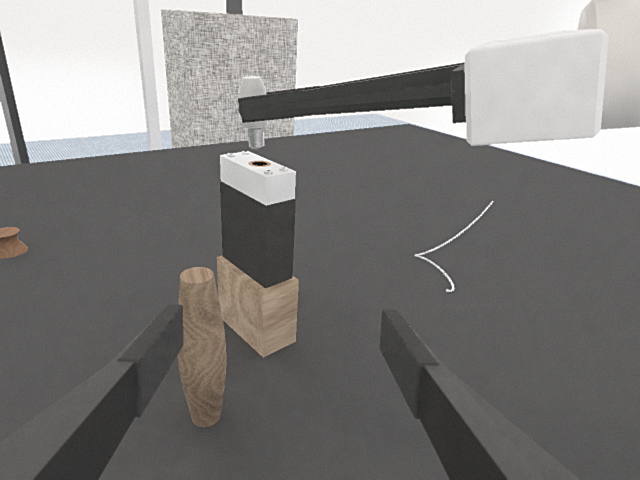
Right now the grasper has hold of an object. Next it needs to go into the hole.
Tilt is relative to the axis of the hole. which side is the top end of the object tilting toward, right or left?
left
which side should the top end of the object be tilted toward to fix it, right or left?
right
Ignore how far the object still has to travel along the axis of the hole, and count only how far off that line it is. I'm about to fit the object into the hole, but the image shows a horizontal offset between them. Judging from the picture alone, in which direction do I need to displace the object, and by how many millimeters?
Right, 2 mm.
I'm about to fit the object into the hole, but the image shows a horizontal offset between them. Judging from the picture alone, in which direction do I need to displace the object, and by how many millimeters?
Right, 2 mm.
